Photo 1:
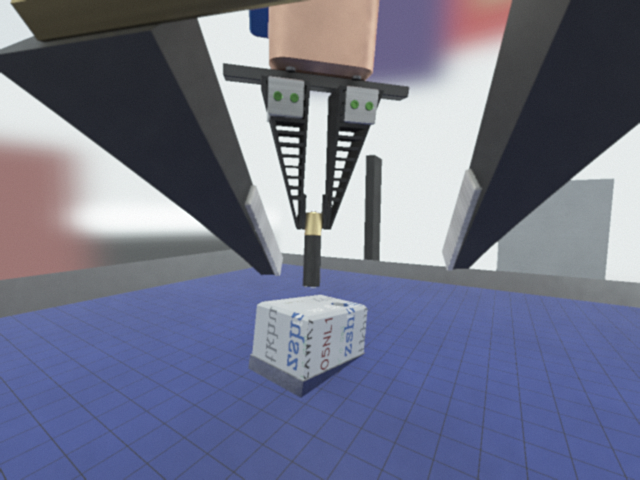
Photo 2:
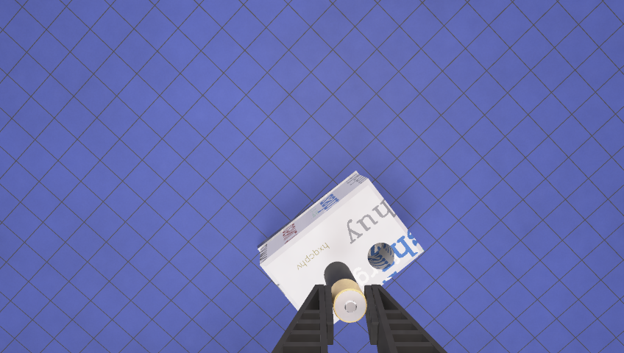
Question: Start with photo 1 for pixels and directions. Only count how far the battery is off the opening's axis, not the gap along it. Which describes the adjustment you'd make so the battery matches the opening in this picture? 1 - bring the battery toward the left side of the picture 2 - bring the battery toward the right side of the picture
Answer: 2

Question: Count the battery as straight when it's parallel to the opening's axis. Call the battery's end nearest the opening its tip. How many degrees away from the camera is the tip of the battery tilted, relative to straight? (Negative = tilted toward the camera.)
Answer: -3°

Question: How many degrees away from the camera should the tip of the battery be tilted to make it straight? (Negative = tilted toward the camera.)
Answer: 3°

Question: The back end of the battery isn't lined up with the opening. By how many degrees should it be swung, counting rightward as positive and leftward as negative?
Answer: +4°

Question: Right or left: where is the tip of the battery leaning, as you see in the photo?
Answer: right

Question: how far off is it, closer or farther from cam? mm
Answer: closer, 9 mm

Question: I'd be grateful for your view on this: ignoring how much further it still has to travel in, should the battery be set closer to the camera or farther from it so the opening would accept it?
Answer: farther
